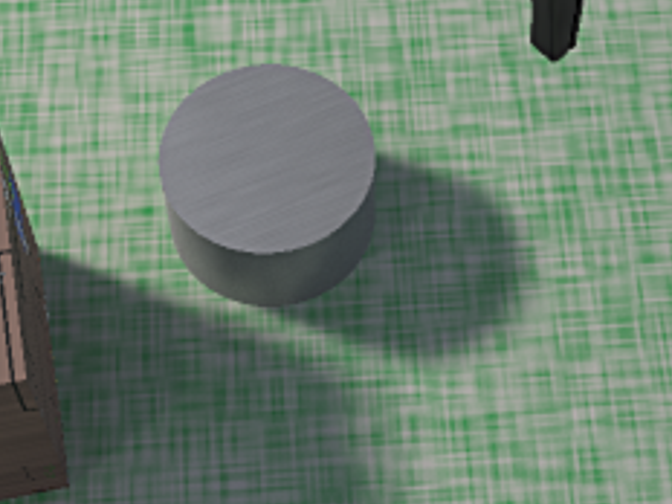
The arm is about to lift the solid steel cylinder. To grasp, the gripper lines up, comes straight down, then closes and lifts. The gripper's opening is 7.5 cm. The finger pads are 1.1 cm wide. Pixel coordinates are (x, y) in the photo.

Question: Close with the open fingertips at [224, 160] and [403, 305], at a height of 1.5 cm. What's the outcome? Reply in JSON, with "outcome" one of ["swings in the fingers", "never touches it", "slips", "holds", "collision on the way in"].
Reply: {"outcome": "collision on the way in"}
